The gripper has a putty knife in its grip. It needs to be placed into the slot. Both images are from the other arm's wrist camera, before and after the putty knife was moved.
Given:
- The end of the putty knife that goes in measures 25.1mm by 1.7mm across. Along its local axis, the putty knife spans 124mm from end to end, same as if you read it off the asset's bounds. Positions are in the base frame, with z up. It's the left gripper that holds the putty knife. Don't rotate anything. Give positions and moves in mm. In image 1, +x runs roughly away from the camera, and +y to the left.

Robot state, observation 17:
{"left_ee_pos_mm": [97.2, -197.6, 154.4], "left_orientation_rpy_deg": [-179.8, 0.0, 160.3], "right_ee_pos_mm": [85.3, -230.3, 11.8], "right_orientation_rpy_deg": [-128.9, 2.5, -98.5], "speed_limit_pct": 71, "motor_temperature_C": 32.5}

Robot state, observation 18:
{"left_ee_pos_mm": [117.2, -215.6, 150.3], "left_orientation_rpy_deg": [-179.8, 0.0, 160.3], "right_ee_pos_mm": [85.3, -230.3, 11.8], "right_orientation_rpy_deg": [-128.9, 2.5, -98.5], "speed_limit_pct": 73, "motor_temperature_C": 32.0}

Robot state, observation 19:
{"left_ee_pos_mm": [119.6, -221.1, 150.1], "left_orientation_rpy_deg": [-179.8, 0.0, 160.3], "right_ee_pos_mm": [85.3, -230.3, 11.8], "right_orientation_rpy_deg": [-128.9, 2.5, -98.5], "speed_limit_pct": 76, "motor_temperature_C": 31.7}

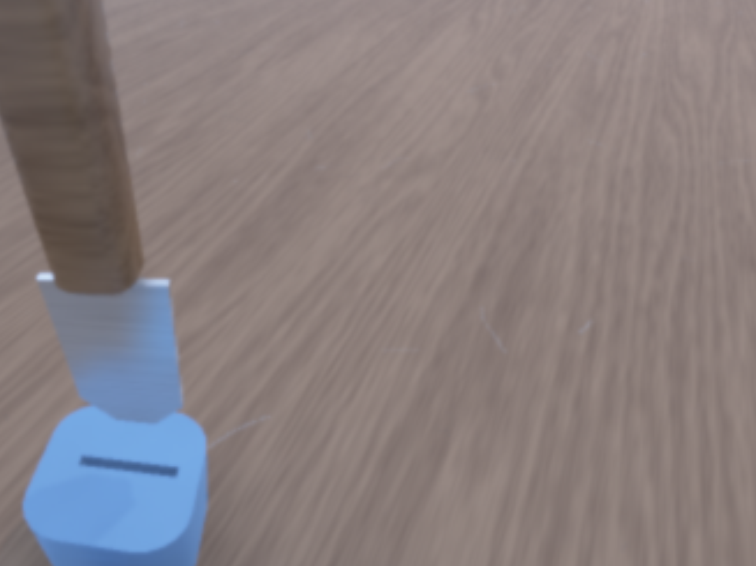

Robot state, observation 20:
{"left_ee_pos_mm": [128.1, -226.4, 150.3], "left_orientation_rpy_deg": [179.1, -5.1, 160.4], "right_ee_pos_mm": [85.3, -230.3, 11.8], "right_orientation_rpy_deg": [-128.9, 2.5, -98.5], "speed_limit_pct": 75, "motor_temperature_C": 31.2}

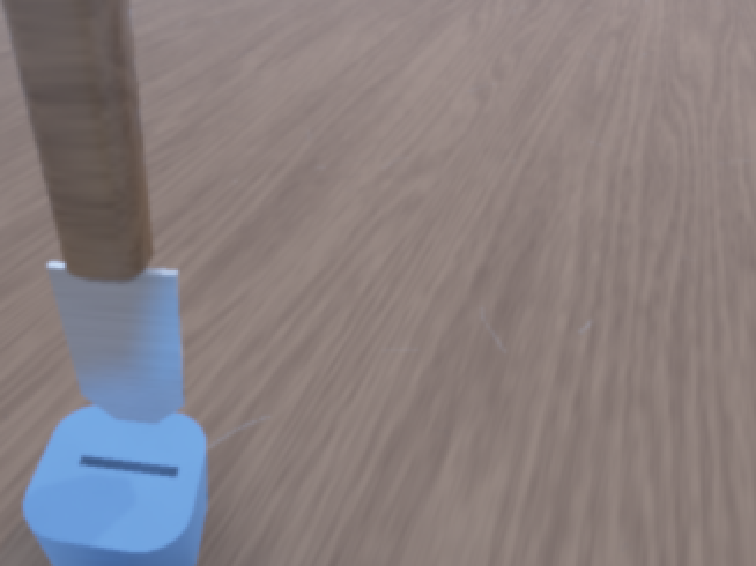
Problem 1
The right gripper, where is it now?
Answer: [85.3, -230.3, 11.8]

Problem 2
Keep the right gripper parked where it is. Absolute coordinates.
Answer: [85.3, -230.3, 11.8]
